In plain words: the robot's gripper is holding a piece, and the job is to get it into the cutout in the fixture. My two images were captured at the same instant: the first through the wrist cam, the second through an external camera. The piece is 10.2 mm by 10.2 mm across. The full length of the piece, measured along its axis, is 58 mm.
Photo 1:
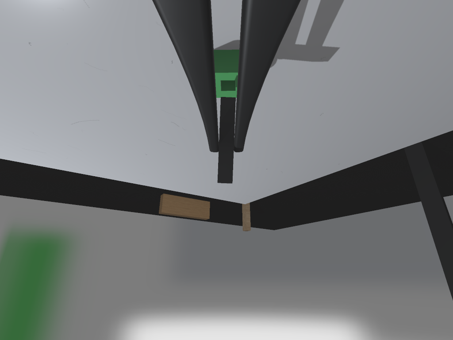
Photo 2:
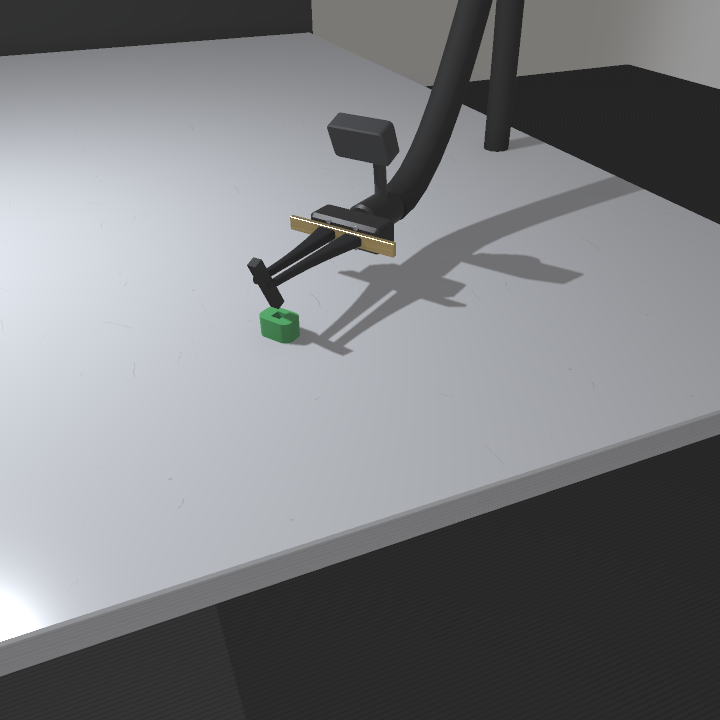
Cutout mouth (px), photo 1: [228, 85]
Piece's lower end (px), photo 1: [228, 99]
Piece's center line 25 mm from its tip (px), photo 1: [226, 135]
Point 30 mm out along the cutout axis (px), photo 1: [228, 120]
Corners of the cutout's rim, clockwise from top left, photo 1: [220, 80], [235, 80], [235, 90], [221, 90]
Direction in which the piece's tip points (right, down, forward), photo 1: [0.04, -1.00, -0.01]
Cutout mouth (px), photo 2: [278, 315]
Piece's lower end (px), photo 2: [277, 304]
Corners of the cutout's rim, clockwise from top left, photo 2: [270, 315], [277, 311], [286, 314], [279, 319]
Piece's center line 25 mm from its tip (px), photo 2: [268, 286]
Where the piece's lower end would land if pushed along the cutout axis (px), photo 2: [278, 315]
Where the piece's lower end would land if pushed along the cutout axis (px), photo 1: [228, 85]
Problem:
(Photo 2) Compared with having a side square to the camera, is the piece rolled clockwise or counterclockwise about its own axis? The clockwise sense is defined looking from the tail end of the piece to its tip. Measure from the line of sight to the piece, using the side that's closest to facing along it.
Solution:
Counterclockwise
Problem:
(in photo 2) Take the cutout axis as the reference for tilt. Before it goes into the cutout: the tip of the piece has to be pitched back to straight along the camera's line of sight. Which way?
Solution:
Toward the lens
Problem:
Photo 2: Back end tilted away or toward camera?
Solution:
toward
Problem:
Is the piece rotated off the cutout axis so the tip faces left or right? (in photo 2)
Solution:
Right
